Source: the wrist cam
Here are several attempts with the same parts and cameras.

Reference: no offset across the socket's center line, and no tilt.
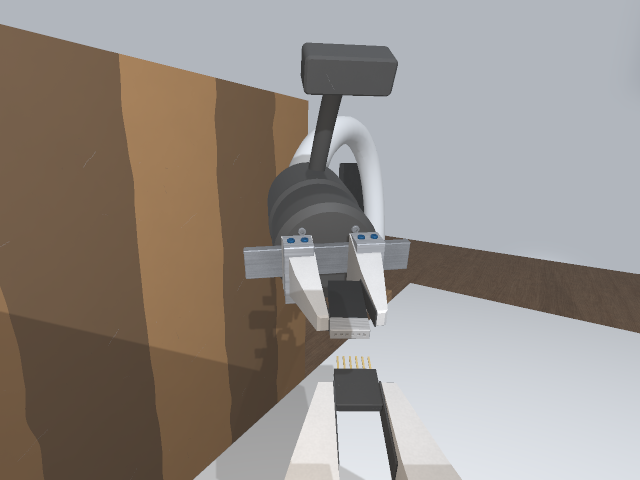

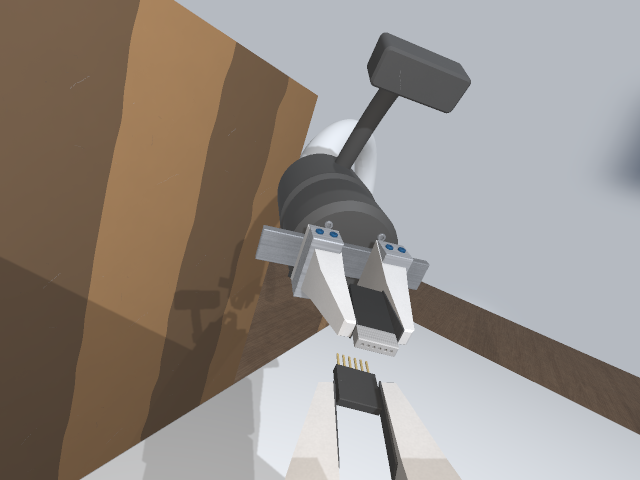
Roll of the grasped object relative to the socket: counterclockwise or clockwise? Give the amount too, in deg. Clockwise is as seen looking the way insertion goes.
Clockwise, 3°
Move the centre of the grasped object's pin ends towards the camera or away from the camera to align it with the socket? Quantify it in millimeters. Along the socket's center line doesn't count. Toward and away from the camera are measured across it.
Towards, 2 mm
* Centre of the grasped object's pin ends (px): (351, 357)
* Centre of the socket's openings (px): (376, 348)

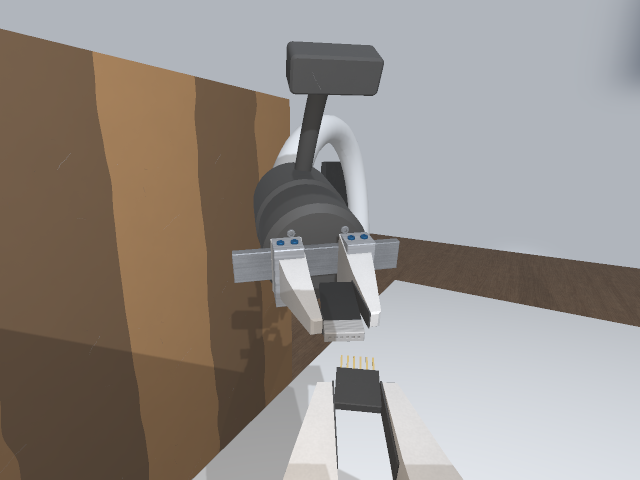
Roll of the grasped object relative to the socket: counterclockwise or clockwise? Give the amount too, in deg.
0°
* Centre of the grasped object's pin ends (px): (357, 357)
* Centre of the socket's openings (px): (344, 337)

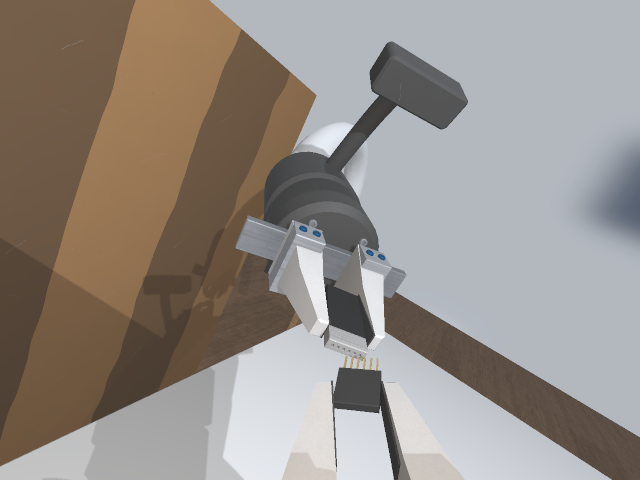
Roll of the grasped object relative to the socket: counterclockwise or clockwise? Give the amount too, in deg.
Counterclockwise, 31°
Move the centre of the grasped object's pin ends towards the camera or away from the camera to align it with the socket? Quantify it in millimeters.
Towards, 3 mm
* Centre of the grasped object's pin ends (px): (362, 357)
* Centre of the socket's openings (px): (346, 350)
